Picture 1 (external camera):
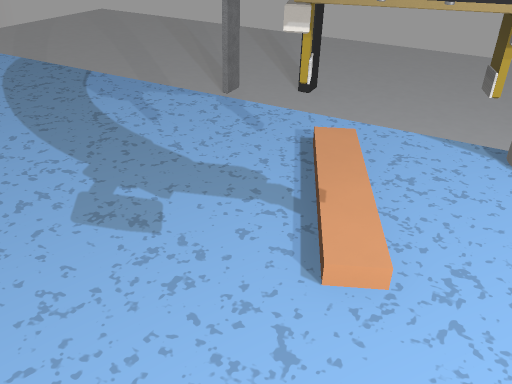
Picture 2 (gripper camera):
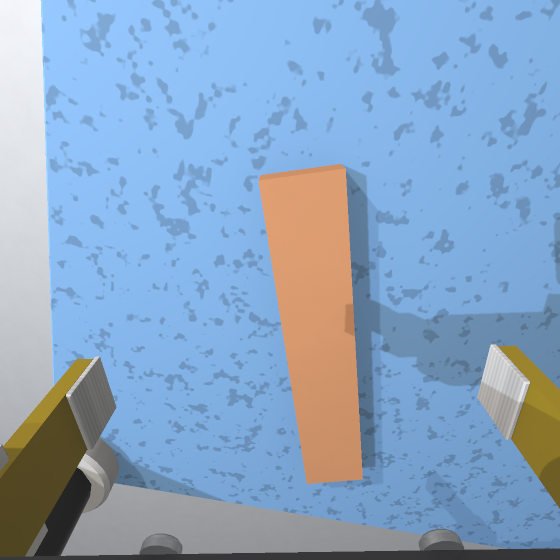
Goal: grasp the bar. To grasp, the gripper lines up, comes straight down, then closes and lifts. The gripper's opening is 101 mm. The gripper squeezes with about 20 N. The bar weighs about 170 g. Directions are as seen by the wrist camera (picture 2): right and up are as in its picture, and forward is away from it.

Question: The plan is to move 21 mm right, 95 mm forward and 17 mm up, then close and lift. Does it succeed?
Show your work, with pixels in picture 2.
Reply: Open fingertips: (232, 299) and (420, 293)
Their height above the table: 32 mm
Way in: clear.
Between the pads: nothing. They close 14 mm short of it.
Answer: No
